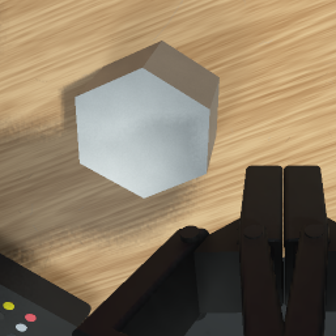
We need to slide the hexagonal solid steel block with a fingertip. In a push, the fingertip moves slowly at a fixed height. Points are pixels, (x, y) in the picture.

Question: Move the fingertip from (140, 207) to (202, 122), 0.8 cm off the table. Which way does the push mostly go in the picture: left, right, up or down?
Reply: up

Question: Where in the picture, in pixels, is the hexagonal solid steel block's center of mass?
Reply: (153, 118)

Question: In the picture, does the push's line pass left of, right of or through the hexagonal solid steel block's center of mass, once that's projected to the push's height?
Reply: Right of it

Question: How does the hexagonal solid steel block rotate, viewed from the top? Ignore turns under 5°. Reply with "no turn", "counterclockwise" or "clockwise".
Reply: counterclockwise
